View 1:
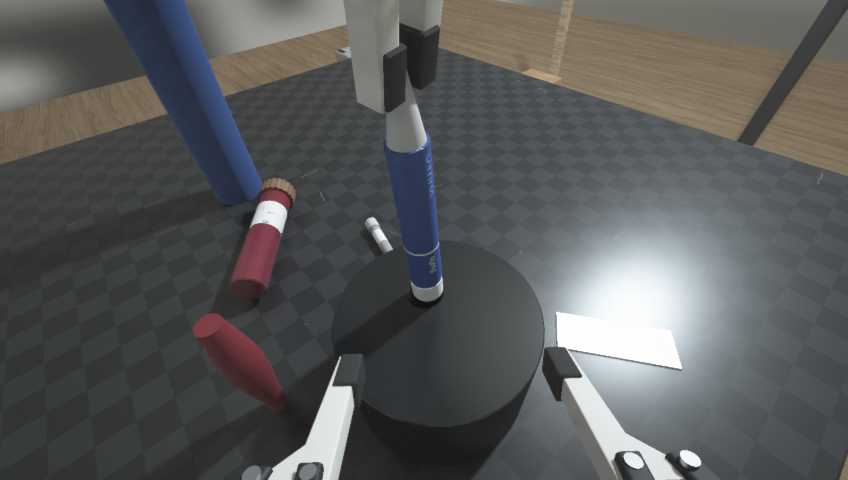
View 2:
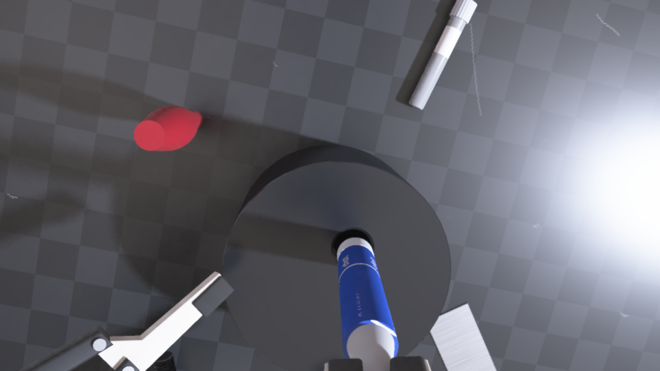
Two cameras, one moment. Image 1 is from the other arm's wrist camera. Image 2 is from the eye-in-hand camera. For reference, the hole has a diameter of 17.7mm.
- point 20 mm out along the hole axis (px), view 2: (357, 262)
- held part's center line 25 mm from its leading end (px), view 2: (358, 272)

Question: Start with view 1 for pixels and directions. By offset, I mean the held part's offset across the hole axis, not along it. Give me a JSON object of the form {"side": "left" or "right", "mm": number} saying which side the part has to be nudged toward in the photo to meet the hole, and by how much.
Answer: {"side": "left", "mm": 2}
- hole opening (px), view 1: (424, 292)
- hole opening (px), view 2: (352, 248)
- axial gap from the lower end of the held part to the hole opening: 4 mm
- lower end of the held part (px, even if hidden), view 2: (354, 254)
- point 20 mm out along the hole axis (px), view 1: (423, 268)
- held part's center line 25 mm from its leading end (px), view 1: (423, 259)
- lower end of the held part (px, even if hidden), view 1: (427, 289)
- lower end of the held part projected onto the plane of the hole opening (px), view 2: (354, 251)

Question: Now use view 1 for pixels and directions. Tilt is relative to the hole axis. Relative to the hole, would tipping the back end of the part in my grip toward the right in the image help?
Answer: Yes

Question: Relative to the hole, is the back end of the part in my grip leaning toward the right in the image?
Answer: No
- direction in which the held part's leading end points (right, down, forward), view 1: [0.09, 0.67, 0.73]
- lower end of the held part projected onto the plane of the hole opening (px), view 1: (428, 293)
